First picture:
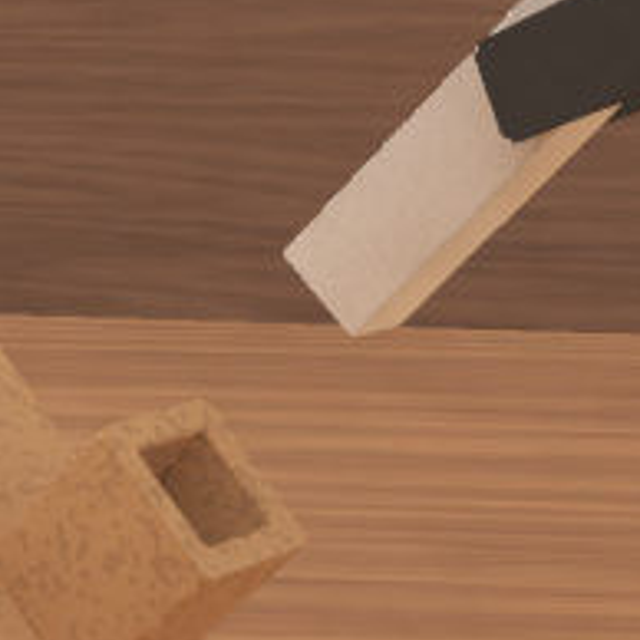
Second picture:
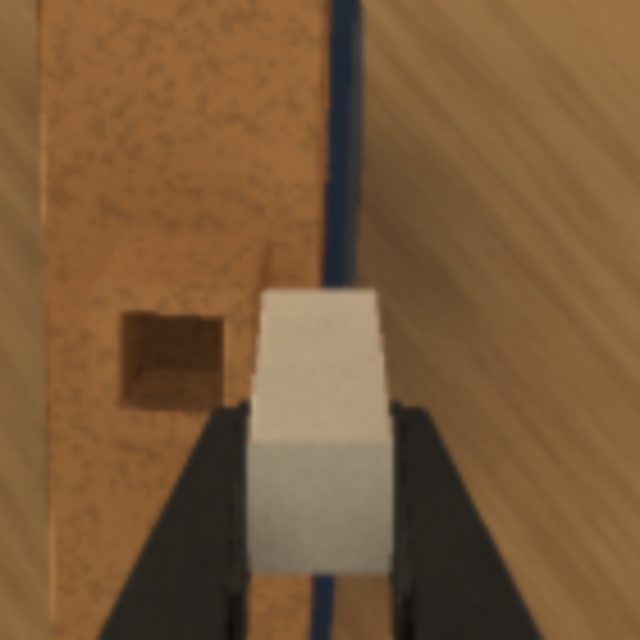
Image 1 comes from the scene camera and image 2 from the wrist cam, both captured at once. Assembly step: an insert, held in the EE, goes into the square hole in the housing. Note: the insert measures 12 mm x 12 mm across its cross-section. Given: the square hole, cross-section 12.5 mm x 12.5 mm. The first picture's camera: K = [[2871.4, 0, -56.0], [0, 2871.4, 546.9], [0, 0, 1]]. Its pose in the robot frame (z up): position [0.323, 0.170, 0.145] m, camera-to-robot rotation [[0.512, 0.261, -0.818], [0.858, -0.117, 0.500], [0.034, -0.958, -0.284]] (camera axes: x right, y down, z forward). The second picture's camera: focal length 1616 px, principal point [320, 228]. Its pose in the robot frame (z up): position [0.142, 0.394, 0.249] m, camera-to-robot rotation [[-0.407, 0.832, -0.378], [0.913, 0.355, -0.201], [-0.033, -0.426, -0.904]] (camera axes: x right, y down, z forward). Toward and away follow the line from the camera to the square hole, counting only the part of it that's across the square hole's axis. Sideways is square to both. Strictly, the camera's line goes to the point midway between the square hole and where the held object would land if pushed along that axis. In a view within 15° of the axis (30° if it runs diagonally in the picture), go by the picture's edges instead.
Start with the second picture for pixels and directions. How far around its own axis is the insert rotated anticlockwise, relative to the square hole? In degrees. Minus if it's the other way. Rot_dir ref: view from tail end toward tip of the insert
+2
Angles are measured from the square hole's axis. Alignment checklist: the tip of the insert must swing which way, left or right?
right
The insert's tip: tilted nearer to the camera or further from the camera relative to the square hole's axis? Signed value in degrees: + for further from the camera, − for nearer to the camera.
+3
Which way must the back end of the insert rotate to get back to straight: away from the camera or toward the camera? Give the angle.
Away from the camera, 3°
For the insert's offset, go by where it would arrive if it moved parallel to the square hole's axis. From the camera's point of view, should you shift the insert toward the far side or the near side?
The far side
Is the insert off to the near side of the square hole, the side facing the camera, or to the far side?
near
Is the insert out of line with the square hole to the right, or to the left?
right
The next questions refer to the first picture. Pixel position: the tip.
[342, 288]
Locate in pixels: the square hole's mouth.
[206, 486]
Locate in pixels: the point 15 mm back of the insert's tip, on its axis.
[435, 192]
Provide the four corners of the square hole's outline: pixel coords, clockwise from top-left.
[138, 449], [206, 428], [274, 522], [207, 545]
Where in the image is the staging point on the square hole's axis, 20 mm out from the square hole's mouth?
[327, 369]
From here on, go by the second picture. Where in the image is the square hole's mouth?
[171, 365]
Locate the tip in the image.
[319, 342]
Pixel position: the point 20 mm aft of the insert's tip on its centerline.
[319, 411]
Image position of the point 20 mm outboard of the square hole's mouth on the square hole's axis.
[142, 434]
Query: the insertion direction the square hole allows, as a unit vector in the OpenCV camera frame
[0.07, -0.29, 0.95]
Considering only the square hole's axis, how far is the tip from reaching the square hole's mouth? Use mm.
16 mm
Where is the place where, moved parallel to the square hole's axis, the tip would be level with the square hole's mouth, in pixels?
[329, 292]
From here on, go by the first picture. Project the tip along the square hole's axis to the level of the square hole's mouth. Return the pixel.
[248, 381]
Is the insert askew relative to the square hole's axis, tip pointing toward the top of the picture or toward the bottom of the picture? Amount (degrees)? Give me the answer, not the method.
1° down
